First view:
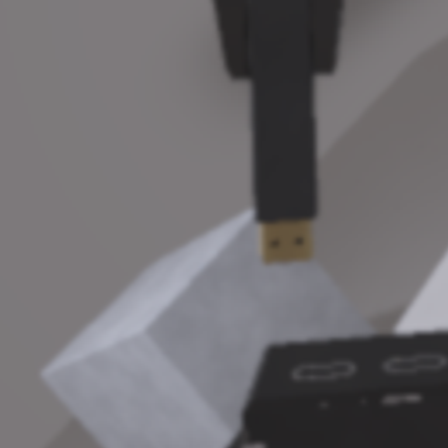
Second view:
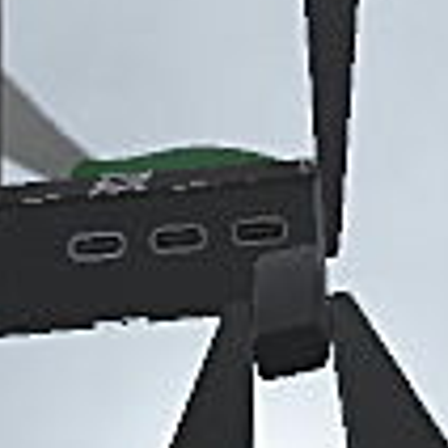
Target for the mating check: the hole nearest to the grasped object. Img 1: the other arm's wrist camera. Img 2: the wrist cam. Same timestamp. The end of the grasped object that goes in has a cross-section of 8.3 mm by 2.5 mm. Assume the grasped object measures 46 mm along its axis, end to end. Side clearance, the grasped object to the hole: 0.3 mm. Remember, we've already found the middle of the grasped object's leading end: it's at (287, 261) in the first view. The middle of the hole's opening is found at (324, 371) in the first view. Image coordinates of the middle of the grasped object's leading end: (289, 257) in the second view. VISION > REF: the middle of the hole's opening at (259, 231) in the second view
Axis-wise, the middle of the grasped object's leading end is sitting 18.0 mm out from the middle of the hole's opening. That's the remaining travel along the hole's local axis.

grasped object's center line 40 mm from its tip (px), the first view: (280, 13)
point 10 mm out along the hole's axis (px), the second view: (259, 243)
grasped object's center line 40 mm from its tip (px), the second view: (290, 337)
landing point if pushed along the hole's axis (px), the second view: (286, 233)
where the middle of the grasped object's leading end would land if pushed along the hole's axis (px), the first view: (294, 371)
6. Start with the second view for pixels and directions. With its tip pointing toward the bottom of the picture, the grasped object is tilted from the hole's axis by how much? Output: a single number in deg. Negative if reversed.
-1
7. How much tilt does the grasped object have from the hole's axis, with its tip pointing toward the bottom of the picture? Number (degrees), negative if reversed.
-1
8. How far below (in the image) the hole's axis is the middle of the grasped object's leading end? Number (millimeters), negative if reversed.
0.4
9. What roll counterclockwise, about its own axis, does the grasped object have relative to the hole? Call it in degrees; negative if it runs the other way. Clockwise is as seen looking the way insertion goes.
7
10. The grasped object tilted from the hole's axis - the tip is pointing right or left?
right
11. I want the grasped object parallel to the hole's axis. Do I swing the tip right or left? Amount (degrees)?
left, 2°
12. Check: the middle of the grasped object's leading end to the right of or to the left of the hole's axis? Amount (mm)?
right, 4.9 mm
